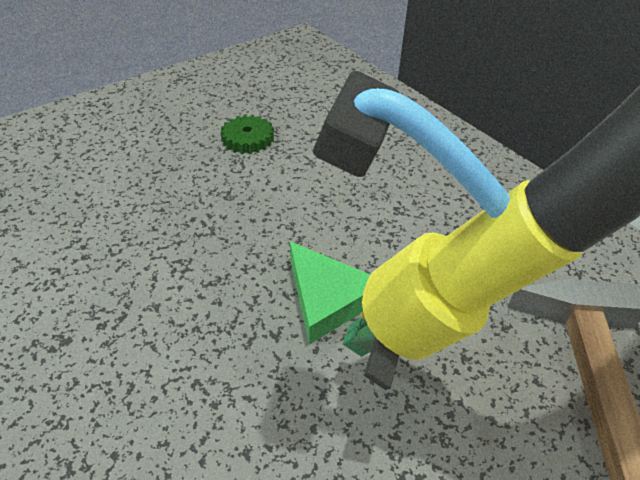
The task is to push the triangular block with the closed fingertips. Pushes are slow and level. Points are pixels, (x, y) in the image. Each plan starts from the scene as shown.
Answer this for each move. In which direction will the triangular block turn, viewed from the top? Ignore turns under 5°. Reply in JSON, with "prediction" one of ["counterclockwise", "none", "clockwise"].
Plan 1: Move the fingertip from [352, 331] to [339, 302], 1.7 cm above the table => {"prediction": "none"}
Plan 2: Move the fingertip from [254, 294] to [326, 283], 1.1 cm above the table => {"prediction": "clockwise"}
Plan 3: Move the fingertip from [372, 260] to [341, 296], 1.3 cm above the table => {"prediction": "clockwise"}
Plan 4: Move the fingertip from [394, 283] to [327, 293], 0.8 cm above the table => {"prediction": "clockwise"}
